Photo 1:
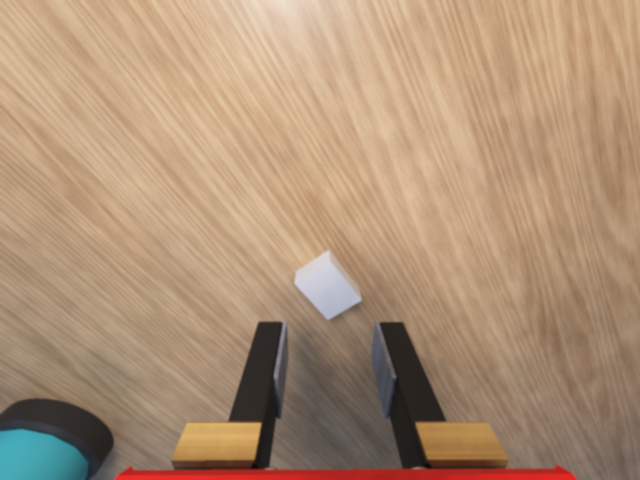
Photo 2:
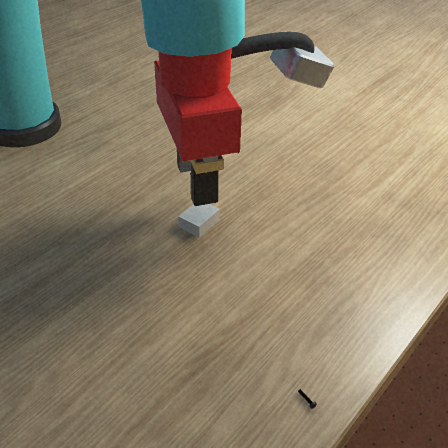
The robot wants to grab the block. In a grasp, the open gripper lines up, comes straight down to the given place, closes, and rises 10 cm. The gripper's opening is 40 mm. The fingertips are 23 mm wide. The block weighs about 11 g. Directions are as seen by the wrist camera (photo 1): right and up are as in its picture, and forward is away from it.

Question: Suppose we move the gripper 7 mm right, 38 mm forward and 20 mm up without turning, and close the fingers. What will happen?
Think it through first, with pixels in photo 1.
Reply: Open fingertips: [307, 282] and [371, 283]
Their height above the table: 7 mm
Way in: a finger hits the block at [306, 295].
Answer: A finger hits the block on the way in.

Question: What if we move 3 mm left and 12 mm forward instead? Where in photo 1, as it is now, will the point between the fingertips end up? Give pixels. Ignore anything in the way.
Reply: [323, 330]

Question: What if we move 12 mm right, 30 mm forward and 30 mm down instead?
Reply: [349, 371]

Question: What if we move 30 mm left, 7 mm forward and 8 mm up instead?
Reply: [269, 318]
